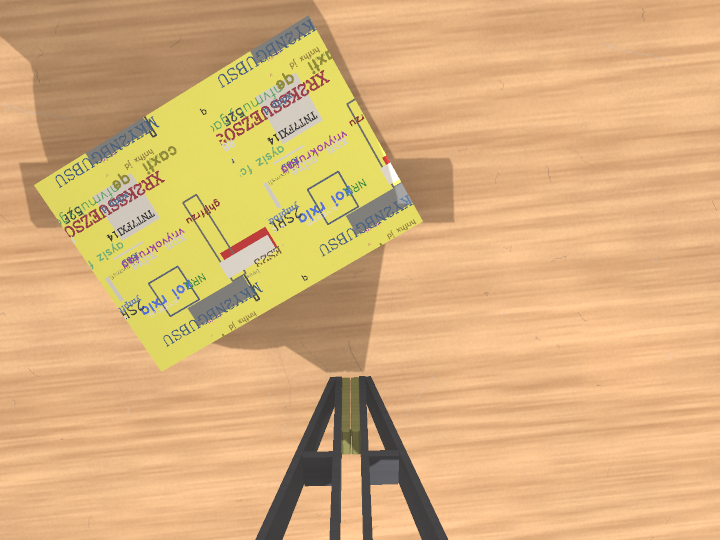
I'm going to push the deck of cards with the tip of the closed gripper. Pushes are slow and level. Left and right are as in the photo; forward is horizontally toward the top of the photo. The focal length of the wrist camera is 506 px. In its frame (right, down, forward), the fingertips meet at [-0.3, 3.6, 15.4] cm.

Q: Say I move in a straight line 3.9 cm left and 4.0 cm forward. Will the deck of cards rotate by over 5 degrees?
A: Yes.
